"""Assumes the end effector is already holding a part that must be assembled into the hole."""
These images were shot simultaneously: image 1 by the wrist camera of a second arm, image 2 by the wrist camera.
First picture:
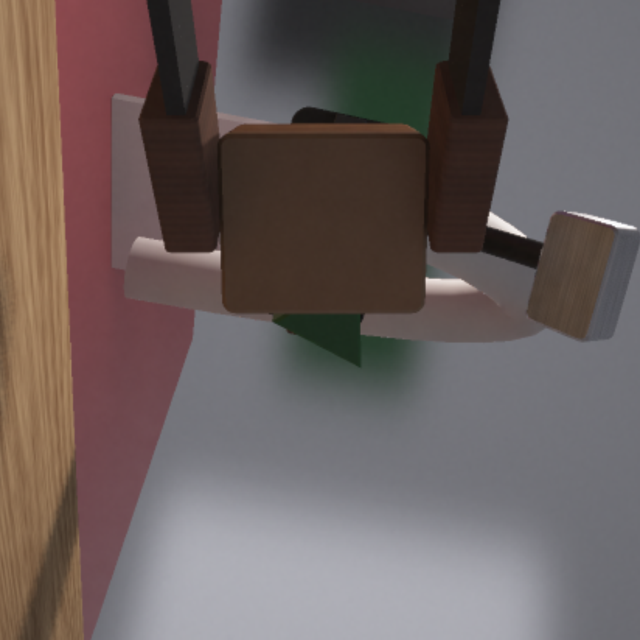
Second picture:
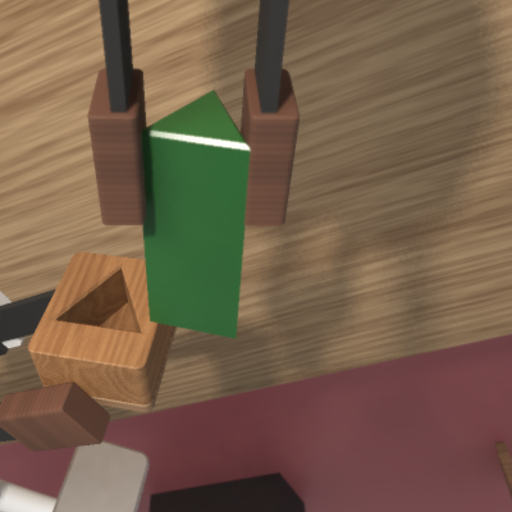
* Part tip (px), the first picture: (330, 320)
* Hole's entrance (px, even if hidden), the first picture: (323, 203)
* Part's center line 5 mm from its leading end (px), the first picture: (330, 315)
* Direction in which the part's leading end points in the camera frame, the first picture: [0.00, 0.15, -0.99]
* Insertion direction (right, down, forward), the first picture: [0.00, 0.21, -0.98]
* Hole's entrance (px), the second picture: (105, 303)
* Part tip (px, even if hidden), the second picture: (198, 311)
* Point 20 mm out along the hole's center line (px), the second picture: (95, 258)
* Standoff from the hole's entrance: 5 mm
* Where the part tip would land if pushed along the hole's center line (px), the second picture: (198, 321)
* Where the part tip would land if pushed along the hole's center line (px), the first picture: (331, 327)

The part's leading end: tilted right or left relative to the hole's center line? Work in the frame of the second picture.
Left

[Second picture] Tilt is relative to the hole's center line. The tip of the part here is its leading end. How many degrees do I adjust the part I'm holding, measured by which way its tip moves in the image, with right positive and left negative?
3°

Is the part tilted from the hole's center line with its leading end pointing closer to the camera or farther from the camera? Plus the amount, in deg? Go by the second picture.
Farther, 1°

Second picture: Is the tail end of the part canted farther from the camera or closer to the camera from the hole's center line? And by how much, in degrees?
Closer, 1°

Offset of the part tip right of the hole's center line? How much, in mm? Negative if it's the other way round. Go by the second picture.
26

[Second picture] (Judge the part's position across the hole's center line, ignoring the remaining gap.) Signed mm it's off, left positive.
-26 mm

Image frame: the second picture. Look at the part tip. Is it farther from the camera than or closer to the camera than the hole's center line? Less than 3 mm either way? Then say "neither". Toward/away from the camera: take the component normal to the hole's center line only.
Closer

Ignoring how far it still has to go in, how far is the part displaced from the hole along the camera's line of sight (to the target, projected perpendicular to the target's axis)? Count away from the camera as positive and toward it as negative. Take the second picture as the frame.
-13 mm
